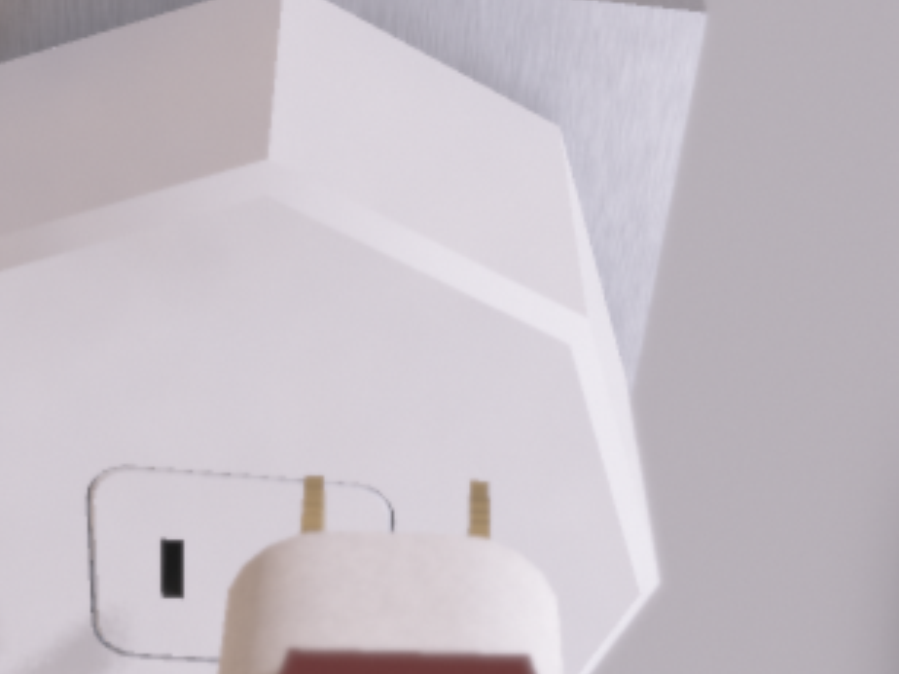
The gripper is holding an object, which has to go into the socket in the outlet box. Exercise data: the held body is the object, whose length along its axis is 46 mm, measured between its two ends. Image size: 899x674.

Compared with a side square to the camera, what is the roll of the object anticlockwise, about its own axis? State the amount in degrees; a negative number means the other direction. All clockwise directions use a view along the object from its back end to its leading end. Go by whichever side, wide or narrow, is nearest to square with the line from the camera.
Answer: 1
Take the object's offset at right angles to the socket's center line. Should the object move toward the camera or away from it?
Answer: away
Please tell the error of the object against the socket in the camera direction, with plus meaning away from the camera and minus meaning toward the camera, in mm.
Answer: -24.1 mm
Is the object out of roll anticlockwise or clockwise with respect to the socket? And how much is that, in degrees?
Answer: 4° anticlockwise
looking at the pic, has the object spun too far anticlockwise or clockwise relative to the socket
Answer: anticlockwise
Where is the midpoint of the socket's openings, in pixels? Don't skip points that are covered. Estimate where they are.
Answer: (240, 574)
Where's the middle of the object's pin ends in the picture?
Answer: (397, 508)
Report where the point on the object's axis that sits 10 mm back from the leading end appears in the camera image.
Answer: (394, 590)
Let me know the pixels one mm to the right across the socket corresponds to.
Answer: 10.7
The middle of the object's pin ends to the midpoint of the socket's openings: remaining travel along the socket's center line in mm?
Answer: 21.5 mm
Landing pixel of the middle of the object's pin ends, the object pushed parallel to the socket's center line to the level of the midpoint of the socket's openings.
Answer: (395, 361)
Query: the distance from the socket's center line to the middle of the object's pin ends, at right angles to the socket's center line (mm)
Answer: 27.4
